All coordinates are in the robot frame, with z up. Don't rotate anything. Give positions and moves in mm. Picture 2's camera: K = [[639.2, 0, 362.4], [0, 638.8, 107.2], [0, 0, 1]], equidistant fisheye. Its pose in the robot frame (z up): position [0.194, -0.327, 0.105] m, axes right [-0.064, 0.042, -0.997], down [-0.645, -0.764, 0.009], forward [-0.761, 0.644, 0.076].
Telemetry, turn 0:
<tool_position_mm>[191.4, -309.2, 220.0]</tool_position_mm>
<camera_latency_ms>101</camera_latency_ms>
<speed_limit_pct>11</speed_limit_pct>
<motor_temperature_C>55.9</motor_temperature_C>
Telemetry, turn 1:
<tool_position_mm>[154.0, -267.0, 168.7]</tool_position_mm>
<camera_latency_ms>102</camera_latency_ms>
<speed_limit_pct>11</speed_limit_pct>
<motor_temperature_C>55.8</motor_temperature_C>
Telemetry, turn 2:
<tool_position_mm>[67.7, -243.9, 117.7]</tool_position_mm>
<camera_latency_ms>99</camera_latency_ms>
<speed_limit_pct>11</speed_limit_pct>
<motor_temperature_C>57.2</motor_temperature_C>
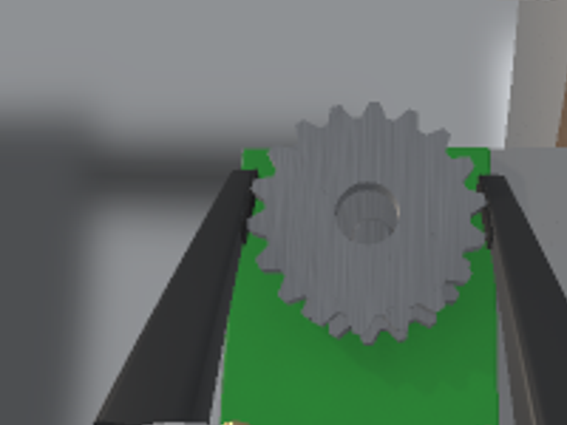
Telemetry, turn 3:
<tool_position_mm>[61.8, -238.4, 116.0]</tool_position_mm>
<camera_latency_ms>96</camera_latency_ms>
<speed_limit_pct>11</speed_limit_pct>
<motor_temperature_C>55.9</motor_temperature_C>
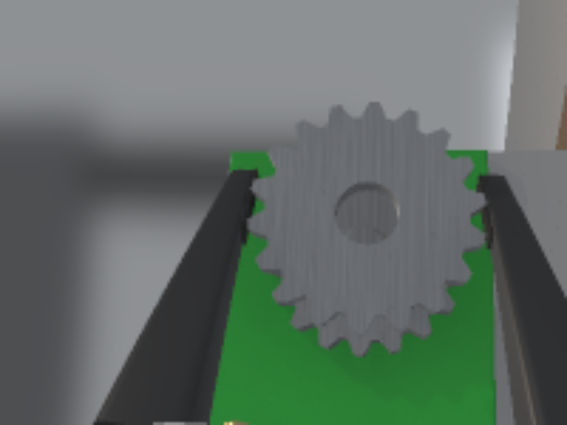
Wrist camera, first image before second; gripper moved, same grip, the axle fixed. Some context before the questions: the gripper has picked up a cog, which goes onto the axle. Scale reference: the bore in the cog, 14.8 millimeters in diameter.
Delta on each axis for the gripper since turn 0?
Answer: [-129.6, 70.8, -104.0]

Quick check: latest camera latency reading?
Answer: 96 ms

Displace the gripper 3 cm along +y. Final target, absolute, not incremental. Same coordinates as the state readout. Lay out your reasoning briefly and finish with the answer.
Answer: Now at [61.8, -238.4, 116.0]
Move by [0.0, 30.0, 0.0]
x: 61.8 + 0.0 = 61.8
y: -238.4 + 30.0 = -208.4
z: 116.0 + 0.0 = 116.0
=> [61.8, -208.4, 116.0]
